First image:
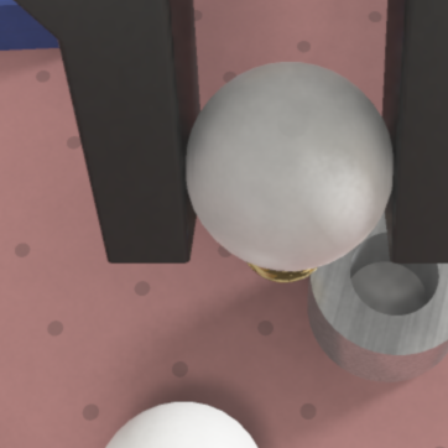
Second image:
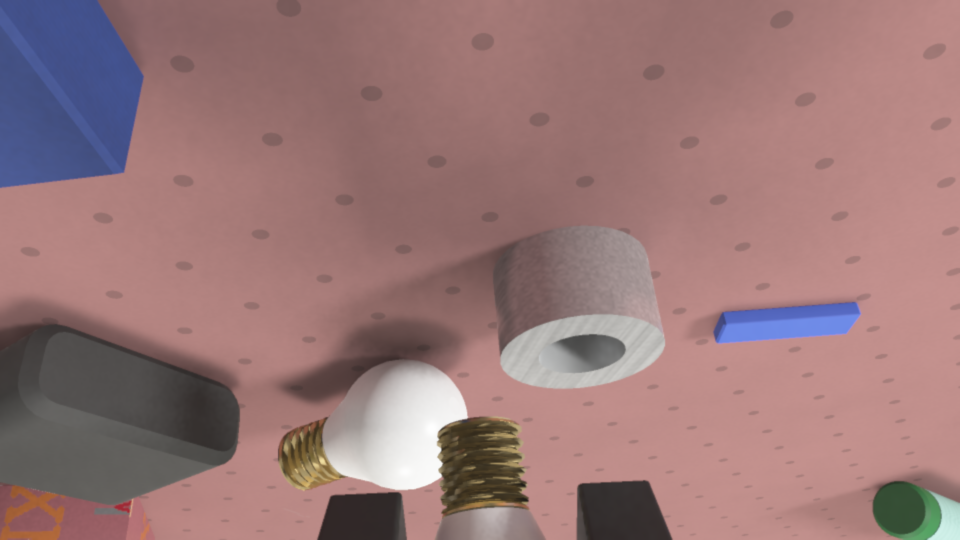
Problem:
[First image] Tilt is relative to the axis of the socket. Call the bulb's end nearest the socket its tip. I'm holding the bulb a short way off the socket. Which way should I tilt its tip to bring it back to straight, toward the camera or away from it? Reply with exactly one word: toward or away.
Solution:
toward
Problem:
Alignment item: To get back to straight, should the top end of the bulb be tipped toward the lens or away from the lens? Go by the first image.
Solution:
The top end should be tipped 4° away from the lens.
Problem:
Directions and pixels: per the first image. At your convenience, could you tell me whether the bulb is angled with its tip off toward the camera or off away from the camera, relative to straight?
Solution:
Away
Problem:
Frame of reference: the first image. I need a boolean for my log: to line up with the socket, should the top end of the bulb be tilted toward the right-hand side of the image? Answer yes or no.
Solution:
no
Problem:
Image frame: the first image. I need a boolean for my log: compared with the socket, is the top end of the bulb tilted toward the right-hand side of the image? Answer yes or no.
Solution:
yes
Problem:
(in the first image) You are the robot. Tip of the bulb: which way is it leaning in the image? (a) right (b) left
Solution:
b
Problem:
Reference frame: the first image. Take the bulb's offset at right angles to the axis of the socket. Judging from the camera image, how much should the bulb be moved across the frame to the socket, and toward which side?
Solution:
15.6 mm toward the right
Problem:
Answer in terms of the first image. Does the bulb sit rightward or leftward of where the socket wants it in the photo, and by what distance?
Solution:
Leftward, 15.6 mm
